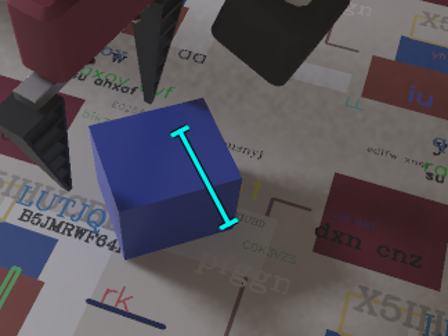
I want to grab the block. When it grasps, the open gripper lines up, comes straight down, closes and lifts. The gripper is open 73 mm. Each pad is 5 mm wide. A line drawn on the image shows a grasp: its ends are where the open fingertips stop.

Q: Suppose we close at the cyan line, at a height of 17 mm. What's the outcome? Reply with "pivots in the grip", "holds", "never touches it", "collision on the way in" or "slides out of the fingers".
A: holds
